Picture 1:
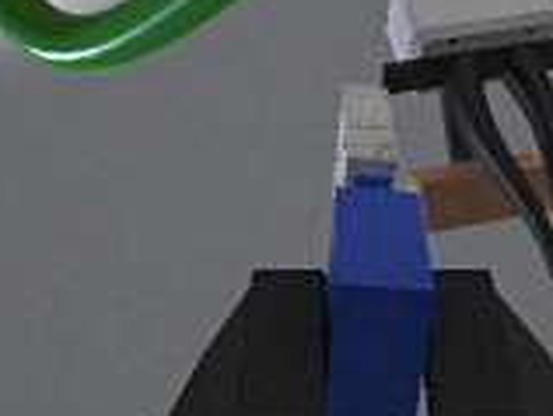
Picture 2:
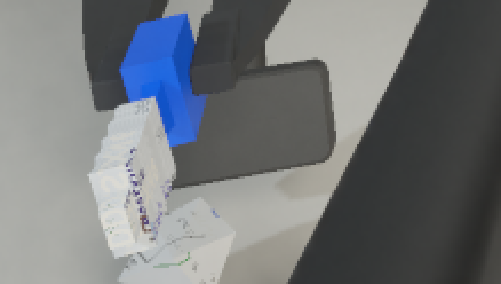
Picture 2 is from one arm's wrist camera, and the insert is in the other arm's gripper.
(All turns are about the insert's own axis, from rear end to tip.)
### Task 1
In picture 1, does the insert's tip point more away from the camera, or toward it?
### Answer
away

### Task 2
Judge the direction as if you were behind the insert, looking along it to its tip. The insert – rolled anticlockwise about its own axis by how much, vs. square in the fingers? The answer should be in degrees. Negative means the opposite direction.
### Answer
-6
